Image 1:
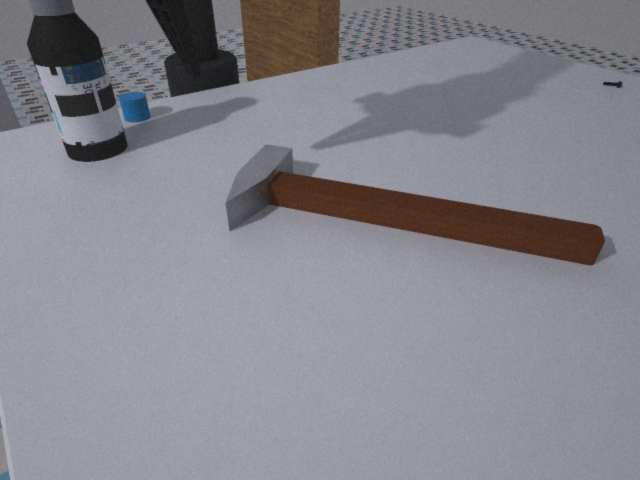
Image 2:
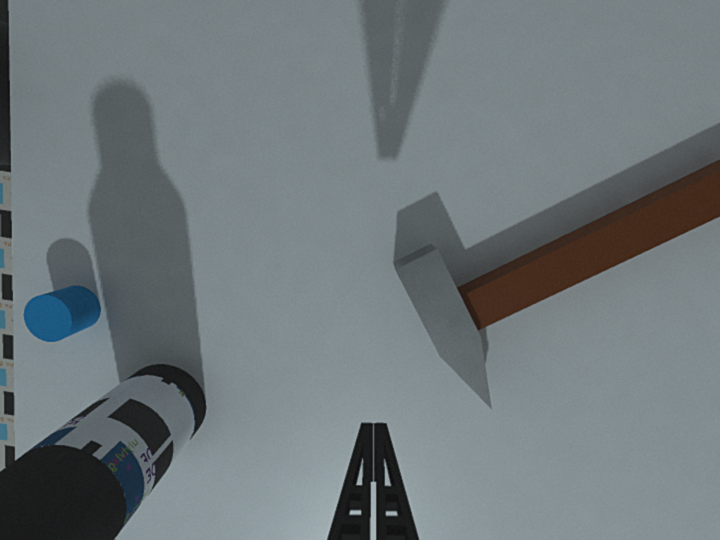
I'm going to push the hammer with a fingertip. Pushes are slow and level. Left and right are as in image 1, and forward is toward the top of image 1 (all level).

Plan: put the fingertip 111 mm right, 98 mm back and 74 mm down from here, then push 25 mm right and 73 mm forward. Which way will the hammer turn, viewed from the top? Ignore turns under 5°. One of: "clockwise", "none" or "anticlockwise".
anticlockwise
